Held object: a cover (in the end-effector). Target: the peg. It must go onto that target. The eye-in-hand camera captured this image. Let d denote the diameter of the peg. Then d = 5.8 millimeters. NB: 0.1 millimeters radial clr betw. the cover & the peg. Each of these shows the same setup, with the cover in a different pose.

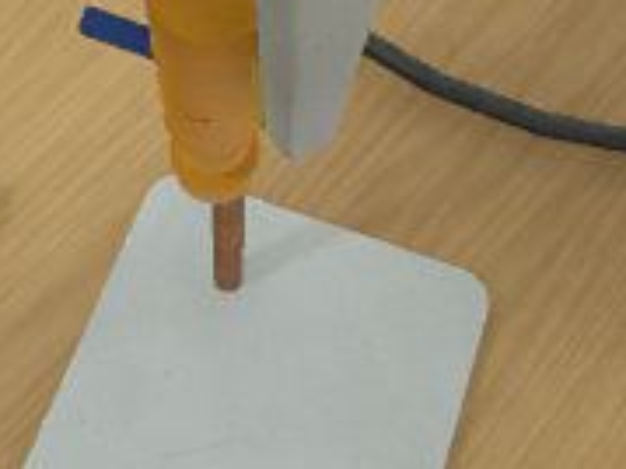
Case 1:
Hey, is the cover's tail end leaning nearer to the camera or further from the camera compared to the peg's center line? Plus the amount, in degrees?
nearer, 12°

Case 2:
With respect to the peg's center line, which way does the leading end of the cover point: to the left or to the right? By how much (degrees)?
0°

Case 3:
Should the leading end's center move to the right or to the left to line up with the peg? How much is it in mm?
right, 2.1 mm
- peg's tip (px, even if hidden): (228, 188)
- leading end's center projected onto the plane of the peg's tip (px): (215, 189)

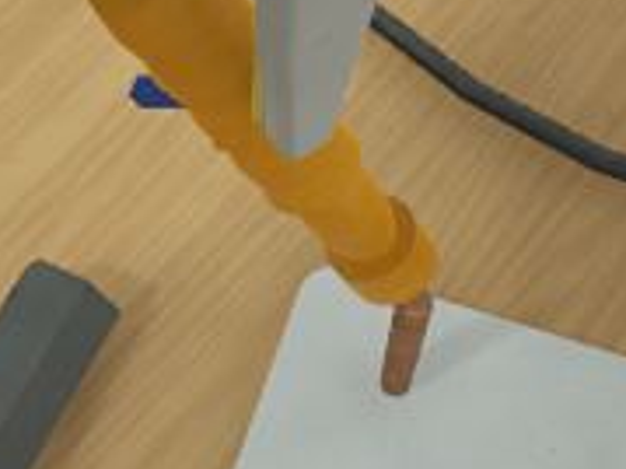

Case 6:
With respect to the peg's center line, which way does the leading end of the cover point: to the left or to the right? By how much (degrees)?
right, 26°

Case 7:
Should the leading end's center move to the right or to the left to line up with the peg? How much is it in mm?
right, 4.3 mm
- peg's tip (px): (415, 297)
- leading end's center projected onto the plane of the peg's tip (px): (386, 293)

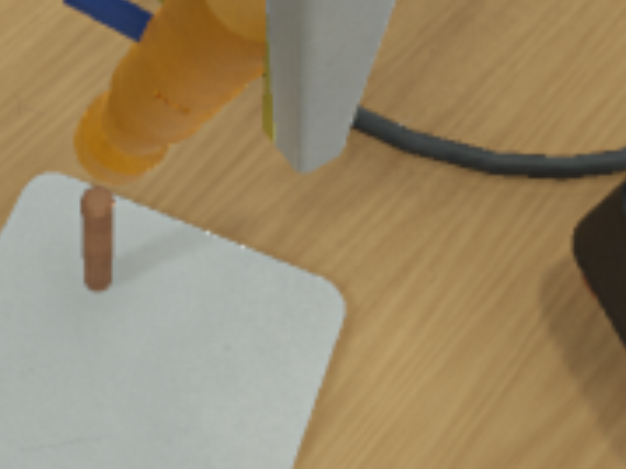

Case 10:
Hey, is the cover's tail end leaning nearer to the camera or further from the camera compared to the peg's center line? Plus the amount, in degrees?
nearer, 12°

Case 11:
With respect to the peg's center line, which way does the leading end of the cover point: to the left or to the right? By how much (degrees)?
left, 11°

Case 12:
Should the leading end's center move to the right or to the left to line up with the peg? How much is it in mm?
left, 2.9 mm
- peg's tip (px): (97, 199)
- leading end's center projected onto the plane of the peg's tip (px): (114, 188)

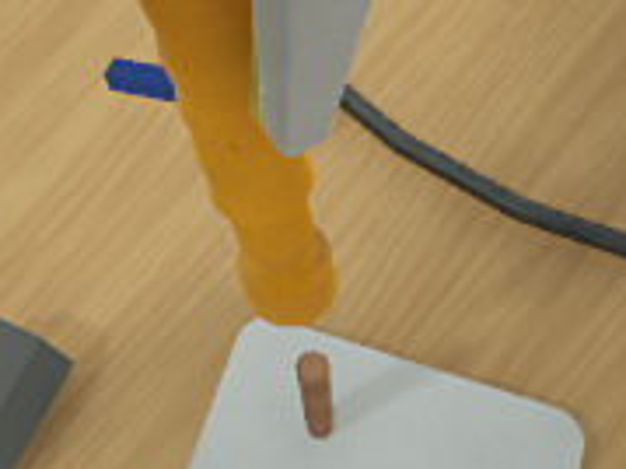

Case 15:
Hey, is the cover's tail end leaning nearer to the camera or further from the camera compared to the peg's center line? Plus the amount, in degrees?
further, 9°

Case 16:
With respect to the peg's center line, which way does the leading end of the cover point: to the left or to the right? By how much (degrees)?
right, 4°

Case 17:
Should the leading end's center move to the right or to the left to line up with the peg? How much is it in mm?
right, 1.5 mm
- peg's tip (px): (312, 365)
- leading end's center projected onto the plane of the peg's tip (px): (301, 348)

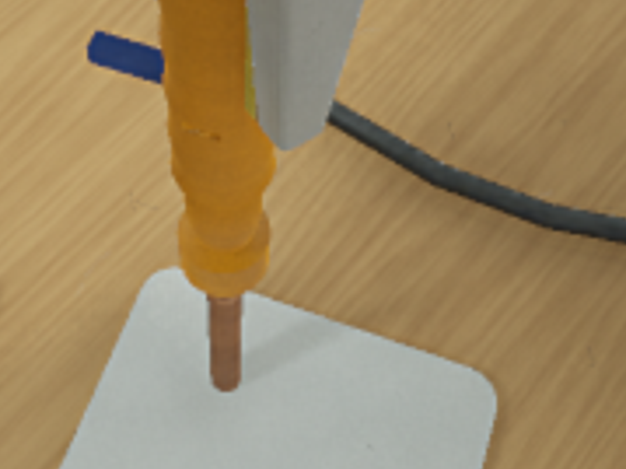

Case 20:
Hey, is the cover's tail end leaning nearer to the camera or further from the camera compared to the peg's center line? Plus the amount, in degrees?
0°

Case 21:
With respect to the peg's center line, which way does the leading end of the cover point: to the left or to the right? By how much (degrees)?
0°

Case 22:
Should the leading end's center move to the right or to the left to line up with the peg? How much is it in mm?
0.0 mm
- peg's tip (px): (224, 286)
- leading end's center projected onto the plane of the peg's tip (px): (224, 286)

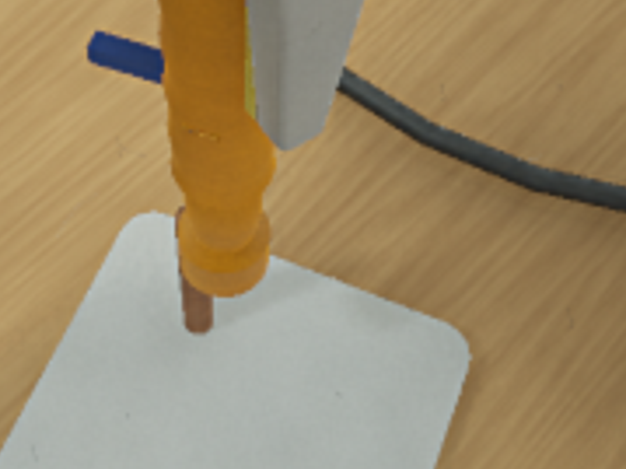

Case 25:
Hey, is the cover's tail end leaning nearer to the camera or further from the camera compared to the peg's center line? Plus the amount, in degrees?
0°

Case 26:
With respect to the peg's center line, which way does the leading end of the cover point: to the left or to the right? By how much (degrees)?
0°

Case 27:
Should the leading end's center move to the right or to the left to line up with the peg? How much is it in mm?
left, 4.8 mm
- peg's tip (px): (191, 217)
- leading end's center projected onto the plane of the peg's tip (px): (224, 269)

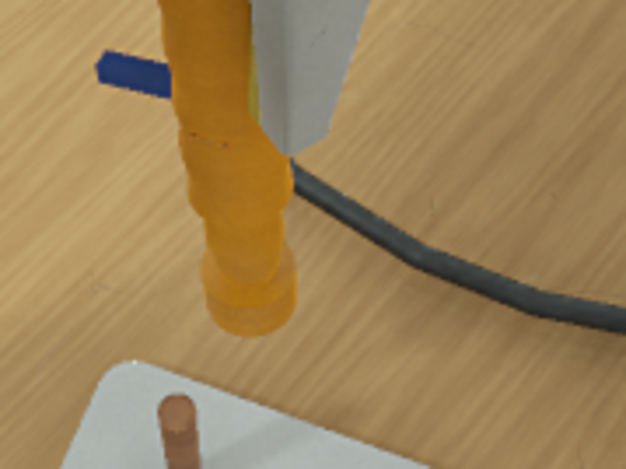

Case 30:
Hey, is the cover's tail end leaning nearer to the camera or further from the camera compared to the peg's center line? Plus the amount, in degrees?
further, 7°

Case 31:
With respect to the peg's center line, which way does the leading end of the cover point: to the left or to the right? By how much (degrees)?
right, 4°

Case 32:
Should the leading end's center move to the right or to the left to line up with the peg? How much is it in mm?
left, 11.4 mm
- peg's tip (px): (177, 410)
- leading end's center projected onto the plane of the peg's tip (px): (250, 316)
